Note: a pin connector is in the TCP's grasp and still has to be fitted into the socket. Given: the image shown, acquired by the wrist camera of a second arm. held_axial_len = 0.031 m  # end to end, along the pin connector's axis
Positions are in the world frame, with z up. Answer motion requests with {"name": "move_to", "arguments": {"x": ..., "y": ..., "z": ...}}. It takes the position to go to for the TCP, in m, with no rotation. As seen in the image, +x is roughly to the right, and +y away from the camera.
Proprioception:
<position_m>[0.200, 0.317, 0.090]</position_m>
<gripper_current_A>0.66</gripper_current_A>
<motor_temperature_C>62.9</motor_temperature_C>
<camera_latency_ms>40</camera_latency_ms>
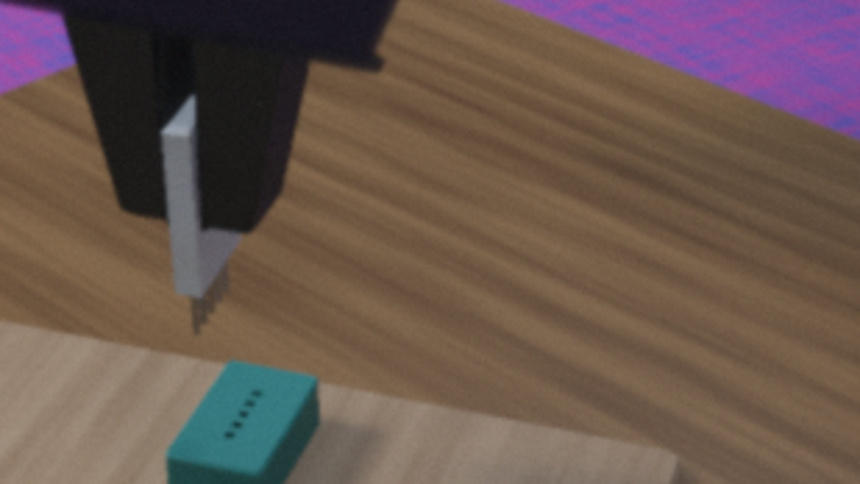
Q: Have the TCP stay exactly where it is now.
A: {"name": "move_to", "arguments": {"x": 0.200, "y": 0.317, "z": 0.090}}
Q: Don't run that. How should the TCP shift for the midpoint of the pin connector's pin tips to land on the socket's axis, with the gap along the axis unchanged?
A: {"name": "move_to", "arguments": {"x": 0.204, "y": 0.316, "z": 0.090}}
